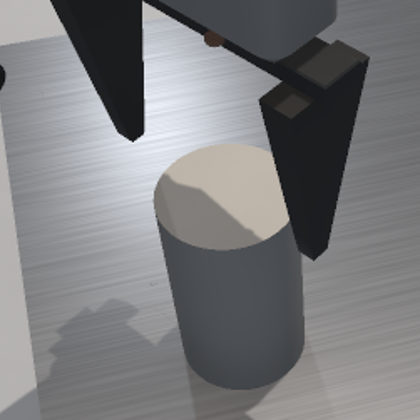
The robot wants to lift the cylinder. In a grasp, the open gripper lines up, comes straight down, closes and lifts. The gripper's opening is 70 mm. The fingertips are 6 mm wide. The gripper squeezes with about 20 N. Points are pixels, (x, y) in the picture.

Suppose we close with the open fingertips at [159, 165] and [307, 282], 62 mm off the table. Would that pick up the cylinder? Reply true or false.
true
